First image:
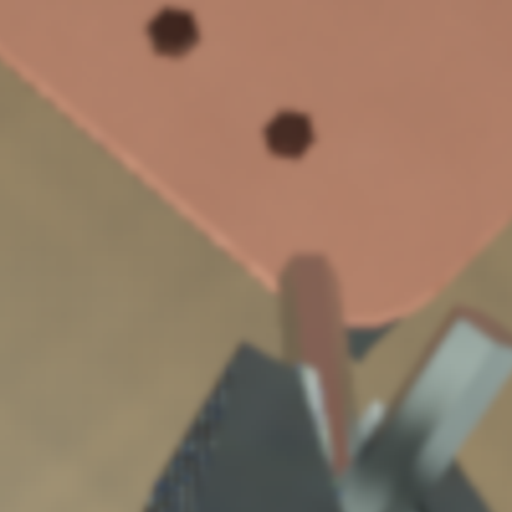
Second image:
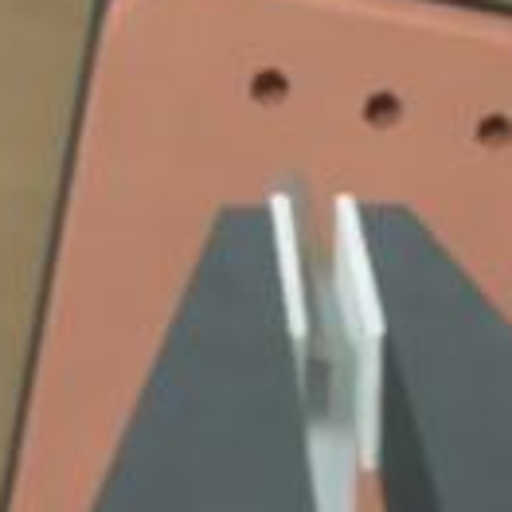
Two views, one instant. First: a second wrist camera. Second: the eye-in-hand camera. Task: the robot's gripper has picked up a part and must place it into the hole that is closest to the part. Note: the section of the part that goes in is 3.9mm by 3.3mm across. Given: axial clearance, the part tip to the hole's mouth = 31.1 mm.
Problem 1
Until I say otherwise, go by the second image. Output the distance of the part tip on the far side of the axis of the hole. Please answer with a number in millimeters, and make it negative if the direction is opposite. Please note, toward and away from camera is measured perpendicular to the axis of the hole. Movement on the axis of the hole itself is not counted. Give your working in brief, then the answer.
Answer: The second image: leading end at (287, 185), hole at (269, 87)
The first image: leading end at (307, 276), hole at (289, 134)
Let g be the gap along the axis, d the offset away from the second image's camera, and s the offset to the right in the second image
s ≈ 0.3 mm
In the second image it looks 8.3 mm out along the axis: 0.3 g + 0.95 d = 8.3
In the first image it looks 8.9 mm out along the axis: 0.26 g - 0.79 d - 0.56 s = 8.9
Solving: g = 31.3 mm, d = -1.2 mm
So: -1.2
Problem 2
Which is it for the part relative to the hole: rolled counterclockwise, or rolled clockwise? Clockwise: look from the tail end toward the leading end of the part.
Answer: counterclockwise
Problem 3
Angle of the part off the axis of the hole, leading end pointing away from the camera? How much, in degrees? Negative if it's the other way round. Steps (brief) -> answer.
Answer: If it were straight, the part would be seen about 21° from end-on
It's seen about 19° from end-on
Its tail end leans 21 - 19 = 2° towards the camera, so its leading end points away from the camera
So: 2
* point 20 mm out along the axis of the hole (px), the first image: (307, 210)
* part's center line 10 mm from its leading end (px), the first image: (313, 335)
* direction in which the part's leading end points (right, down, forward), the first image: [0.03, -0.39, 0.92]
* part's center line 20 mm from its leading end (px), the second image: (306, 272)
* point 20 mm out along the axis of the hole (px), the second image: (279, 154)
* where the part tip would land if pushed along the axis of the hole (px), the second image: (271, 76)
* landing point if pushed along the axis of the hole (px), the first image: (279, 146)
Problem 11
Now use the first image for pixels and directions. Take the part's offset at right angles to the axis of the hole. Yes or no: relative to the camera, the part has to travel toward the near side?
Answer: Yes
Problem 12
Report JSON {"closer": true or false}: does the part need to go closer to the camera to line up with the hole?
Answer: {"closer": true}
